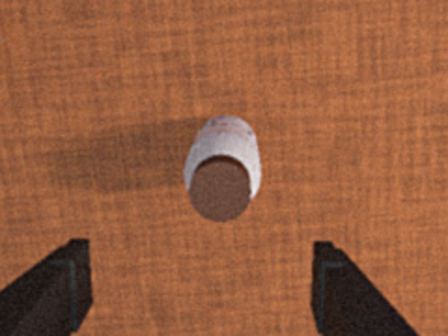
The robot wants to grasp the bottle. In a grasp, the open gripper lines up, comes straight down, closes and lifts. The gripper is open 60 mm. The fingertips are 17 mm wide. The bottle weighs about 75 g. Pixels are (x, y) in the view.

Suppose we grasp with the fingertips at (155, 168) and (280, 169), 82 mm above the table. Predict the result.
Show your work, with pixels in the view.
Way in: clear.
The fingers overlap it by 22 mm from their tips.
Width at the pads: 30 mm
Once gripped, the pads press on it about 20° from head-on.
Weight: about 75 g
Center of mass: (223, 162), 5 mm horizontally from the middle of where it's gripped
The pads can hold that.
Answer: It's held firmly, and lifts cleanly.
